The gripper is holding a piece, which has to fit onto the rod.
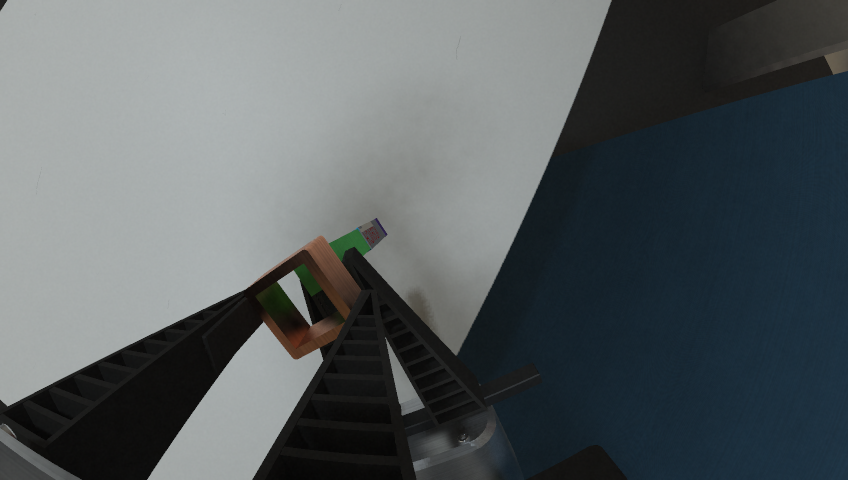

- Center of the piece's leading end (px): x=314, y=288
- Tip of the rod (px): x=315, y=272
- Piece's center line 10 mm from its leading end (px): x=304, y=301
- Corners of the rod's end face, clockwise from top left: x=291, y=267, x=318, y=248, x=339, y=278, x=311, y=296
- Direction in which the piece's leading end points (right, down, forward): [0.06, -0.28, 0.96]
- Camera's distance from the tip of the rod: 12.9 cm
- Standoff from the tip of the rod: 3 mm
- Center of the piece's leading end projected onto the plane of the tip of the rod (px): x=317, y=286

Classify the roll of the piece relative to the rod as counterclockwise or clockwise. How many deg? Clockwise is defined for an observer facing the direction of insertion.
Clockwise, 0.9°

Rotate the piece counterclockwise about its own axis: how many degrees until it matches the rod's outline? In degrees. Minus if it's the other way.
0.9

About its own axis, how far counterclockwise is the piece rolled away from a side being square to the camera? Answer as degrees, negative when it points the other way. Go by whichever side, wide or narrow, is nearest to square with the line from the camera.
-16.8

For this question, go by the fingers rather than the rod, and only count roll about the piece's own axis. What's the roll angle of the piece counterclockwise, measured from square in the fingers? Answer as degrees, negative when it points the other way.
29.8

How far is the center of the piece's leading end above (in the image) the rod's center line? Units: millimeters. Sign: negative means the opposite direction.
-5

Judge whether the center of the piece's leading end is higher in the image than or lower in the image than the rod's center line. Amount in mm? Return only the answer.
Lower, 5 mm

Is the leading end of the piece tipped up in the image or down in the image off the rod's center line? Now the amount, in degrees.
Up, 8.9°

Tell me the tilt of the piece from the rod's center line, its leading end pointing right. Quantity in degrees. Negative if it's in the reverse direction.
2.2
